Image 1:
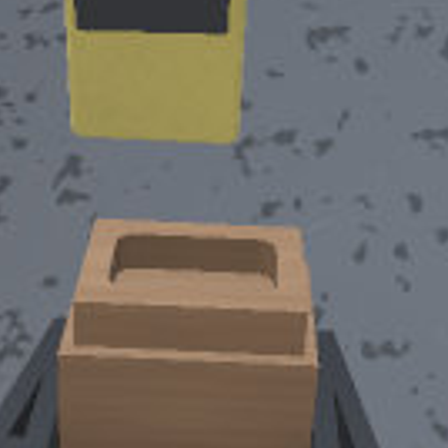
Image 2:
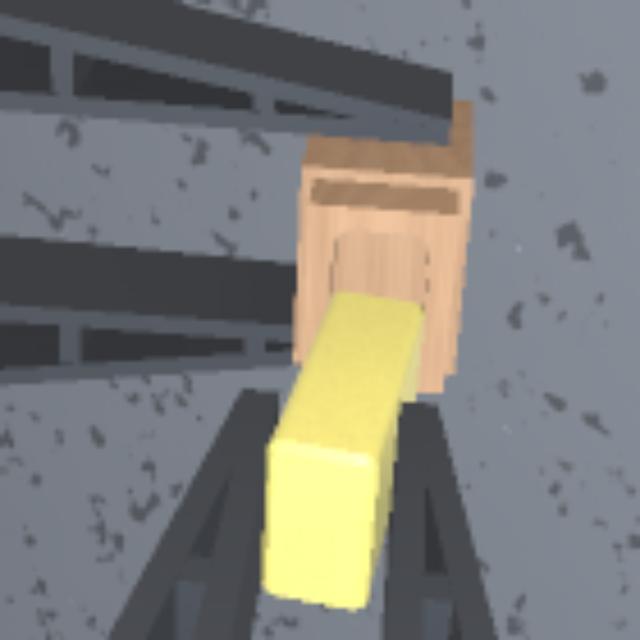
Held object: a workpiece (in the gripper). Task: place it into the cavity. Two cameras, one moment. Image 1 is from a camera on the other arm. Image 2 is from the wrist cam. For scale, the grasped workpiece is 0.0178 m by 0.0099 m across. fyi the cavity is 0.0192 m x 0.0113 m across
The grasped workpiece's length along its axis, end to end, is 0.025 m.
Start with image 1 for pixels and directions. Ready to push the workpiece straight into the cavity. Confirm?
Not yet. Swing the workpiece's tail end 8.4° farther from the camera, pivoting on its leading end. Shift the workpiece 4.6 mm right. Then push it straight in.
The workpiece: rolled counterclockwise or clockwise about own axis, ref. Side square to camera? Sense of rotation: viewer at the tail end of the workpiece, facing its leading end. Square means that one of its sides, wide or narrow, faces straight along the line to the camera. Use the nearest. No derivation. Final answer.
clockwise
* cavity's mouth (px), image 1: (195, 262)
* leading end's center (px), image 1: (158, 119)
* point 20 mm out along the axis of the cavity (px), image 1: (201, 106)
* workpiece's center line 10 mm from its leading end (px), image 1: (158, 39)
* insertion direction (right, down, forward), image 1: [-0.05, 0.92, 0.38]
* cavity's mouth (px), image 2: (377, 302)
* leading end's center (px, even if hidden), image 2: (373, 364)
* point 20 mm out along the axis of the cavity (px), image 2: (367, 411)
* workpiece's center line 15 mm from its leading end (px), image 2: (341, 458)
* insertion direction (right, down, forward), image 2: [0.01, -0.40, 0.92]
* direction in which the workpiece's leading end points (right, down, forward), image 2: [0.16, -0.38, 0.91]
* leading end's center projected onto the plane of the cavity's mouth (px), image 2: (382, 269)
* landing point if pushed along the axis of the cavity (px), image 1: (155, 259)
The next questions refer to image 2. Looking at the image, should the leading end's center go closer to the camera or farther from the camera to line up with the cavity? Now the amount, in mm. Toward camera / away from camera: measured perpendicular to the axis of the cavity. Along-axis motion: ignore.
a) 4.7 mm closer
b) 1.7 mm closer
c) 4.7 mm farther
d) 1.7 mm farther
c
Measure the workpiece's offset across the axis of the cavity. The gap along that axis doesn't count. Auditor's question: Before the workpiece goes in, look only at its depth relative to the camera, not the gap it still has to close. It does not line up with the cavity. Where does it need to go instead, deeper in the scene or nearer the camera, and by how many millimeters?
Deeper in the scene, 4.7 mm
